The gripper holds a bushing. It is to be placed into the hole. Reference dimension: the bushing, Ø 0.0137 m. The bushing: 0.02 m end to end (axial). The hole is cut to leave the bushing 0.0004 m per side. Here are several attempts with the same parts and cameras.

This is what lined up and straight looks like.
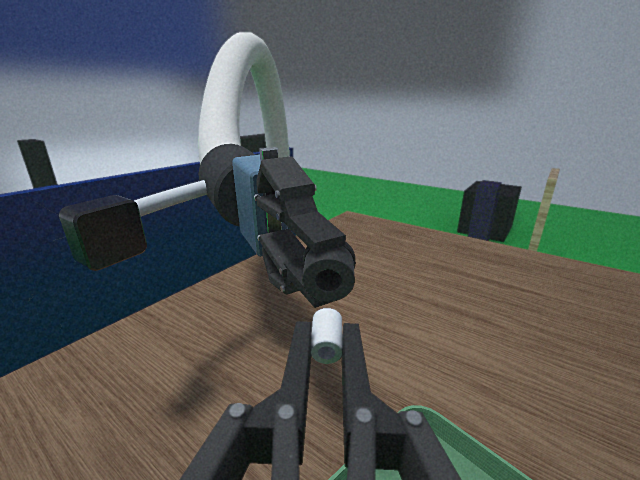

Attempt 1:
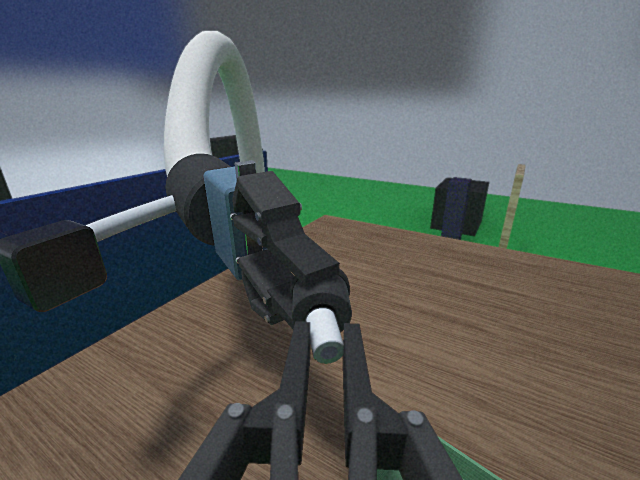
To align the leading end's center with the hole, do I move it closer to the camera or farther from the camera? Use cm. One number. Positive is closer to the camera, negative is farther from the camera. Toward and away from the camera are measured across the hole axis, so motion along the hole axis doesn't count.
-0.2
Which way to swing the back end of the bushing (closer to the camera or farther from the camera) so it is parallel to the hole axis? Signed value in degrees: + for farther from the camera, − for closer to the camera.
-0.6
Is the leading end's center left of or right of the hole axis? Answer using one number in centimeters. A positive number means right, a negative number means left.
-0.1

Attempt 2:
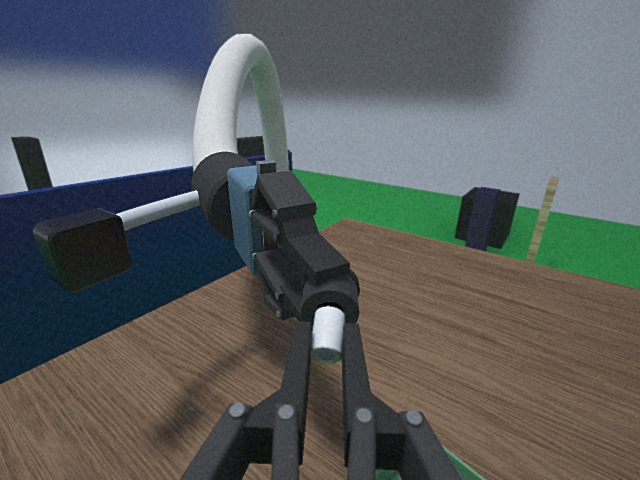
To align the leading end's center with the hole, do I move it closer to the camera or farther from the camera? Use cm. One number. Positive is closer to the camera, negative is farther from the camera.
-0.6
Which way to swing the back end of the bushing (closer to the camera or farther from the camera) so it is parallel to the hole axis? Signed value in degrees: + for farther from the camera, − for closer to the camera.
-13.9
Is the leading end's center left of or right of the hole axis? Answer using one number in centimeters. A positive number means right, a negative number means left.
0.0

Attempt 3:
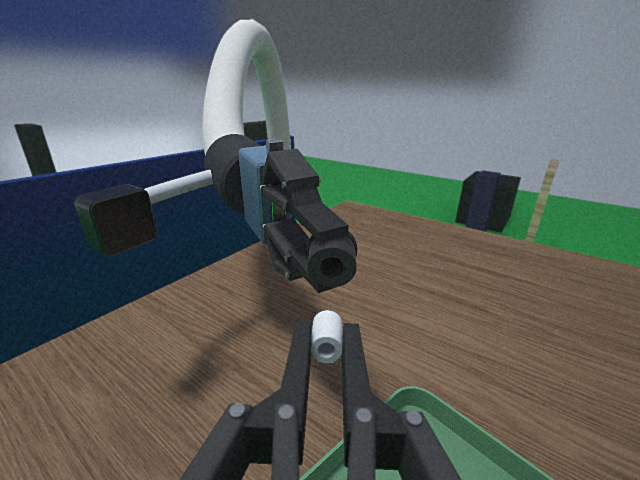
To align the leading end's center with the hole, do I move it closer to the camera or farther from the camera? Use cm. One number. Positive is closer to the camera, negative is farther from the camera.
0.0
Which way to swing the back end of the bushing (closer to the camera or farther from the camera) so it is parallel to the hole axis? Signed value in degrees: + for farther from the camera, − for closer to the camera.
12.2
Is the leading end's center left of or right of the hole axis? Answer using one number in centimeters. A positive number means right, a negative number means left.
-0.2

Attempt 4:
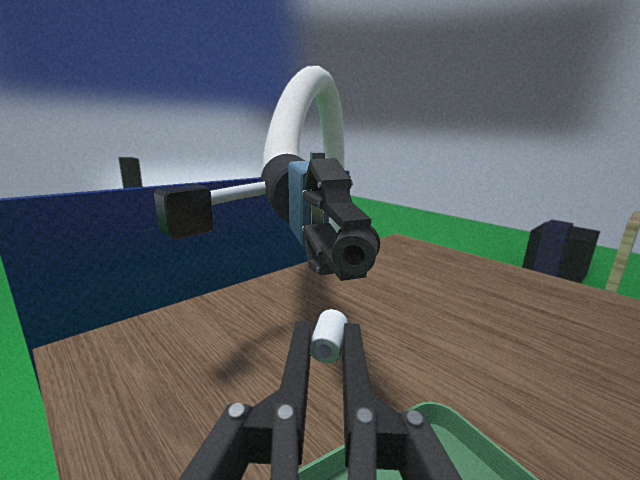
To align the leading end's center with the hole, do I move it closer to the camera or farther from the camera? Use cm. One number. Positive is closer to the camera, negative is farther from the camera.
0.2
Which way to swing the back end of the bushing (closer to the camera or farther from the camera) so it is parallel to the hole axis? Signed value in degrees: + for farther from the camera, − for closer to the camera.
0.0

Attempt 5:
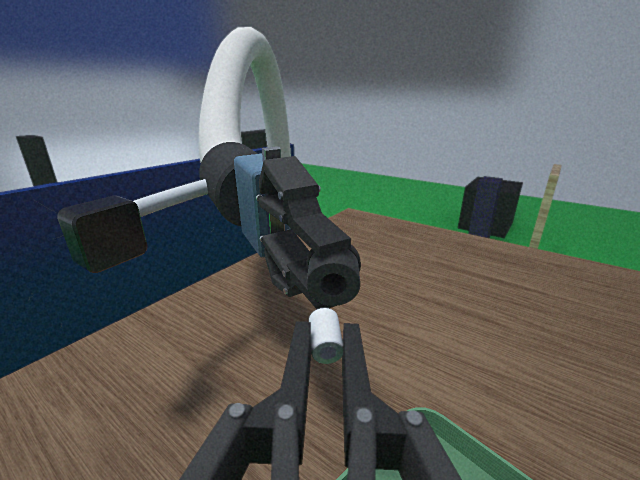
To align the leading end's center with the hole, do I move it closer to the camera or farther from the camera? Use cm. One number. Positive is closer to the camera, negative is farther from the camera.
0.0
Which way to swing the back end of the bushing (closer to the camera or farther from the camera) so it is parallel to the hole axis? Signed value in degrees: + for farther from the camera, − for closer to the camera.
0.2
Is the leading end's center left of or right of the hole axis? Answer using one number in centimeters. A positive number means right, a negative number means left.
-0.5

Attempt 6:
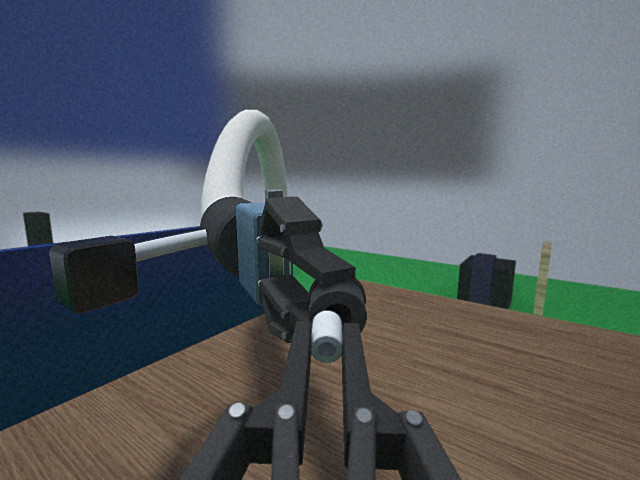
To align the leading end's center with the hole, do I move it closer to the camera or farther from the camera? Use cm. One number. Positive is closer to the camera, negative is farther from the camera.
-0.1
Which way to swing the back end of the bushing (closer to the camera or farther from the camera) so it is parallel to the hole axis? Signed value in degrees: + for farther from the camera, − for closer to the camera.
-1.4
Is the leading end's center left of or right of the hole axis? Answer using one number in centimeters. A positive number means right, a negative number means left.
-0.5

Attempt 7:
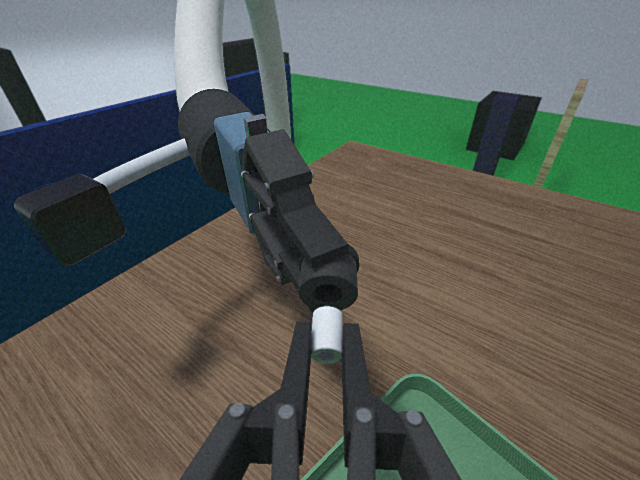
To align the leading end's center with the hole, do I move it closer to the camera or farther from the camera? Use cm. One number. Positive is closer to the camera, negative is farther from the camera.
0.0
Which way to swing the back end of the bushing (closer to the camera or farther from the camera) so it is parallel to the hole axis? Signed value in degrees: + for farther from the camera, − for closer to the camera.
-0.1
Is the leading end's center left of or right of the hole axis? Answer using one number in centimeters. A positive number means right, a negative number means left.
0.0
